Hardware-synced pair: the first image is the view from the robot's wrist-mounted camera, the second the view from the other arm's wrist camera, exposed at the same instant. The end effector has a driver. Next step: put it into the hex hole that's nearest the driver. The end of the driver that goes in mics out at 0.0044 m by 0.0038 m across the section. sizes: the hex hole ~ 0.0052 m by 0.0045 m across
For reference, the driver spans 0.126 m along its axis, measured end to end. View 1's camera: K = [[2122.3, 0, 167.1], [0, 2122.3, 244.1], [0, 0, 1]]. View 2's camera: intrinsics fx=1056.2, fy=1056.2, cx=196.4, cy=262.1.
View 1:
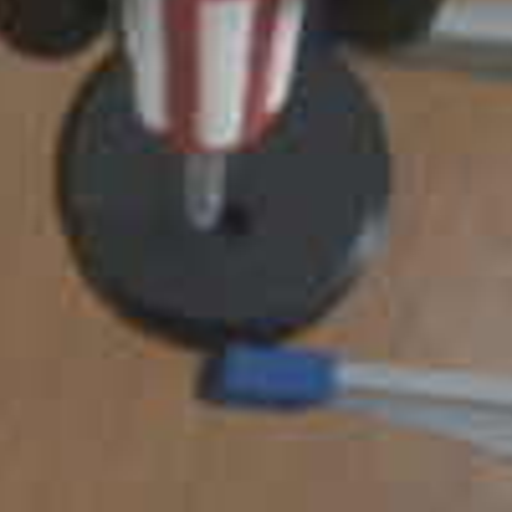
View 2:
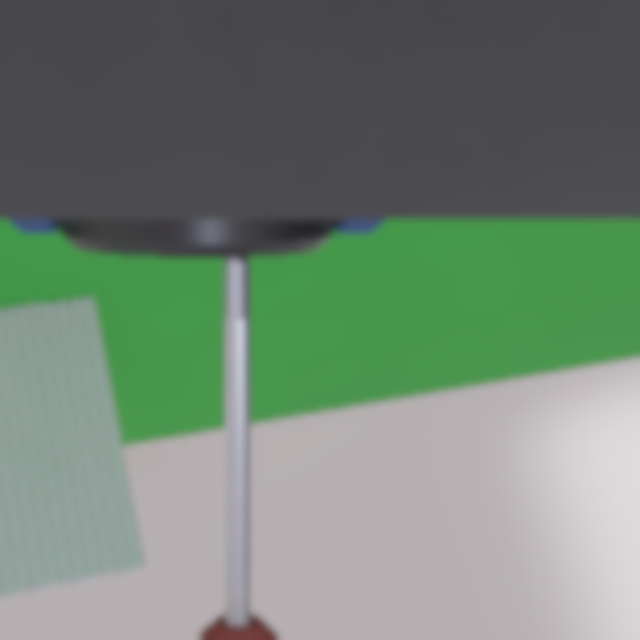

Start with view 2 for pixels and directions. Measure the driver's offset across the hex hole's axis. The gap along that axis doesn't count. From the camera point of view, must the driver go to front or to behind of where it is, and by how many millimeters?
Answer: To front, 4 mm
